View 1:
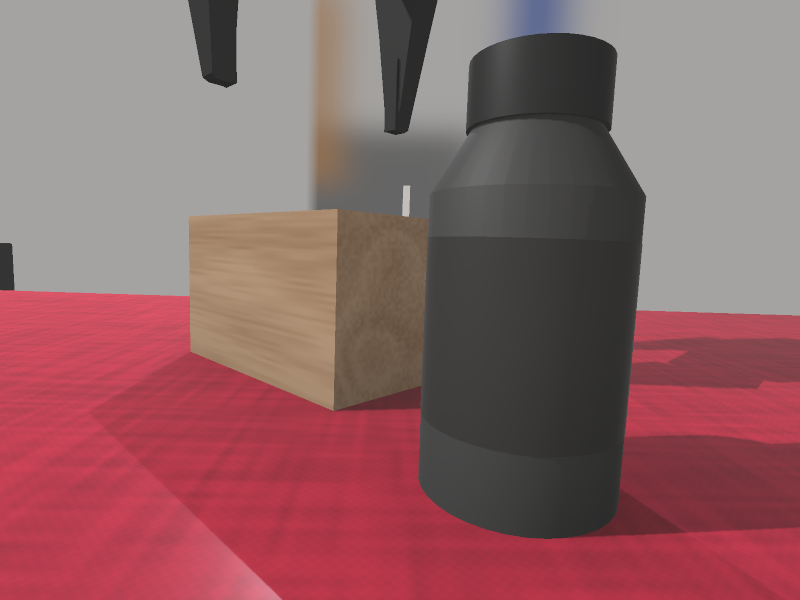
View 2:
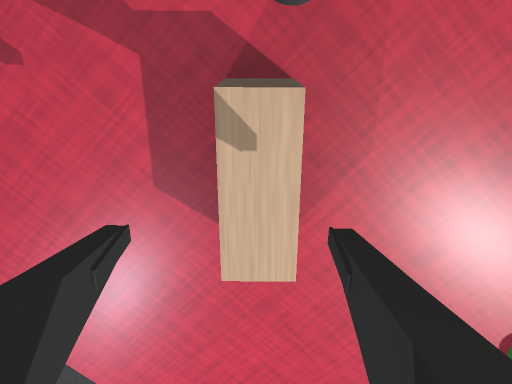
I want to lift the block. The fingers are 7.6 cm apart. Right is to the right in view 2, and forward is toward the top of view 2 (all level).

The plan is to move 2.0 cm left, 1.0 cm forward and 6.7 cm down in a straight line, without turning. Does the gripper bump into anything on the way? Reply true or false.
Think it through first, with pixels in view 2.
Path of the gripper's tip: (229, 233) to (201, 160)
Height above the table: 10.3 cm to 3.6 cm
After 4.6 cm, a finger hits the block at (286, 175).
Answer: true
